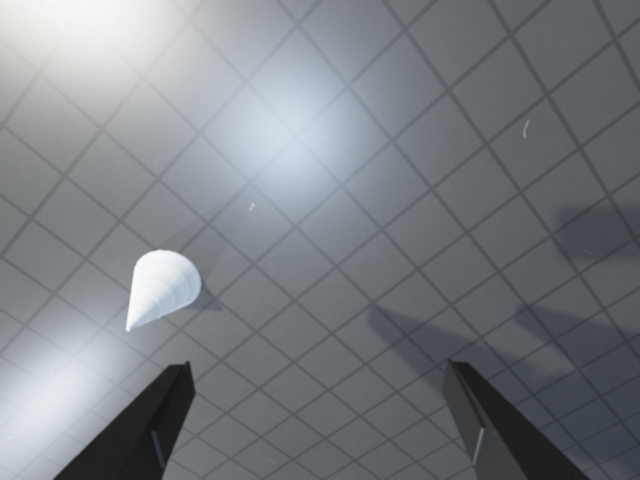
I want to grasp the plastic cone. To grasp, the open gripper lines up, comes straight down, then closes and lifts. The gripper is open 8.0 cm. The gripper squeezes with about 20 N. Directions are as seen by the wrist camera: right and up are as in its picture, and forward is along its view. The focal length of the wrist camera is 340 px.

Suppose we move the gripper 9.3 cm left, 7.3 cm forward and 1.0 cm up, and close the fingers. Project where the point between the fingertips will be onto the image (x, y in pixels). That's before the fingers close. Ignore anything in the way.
(144, 302)

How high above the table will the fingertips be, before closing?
3.0 cm

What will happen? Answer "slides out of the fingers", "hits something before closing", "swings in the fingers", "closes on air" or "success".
success
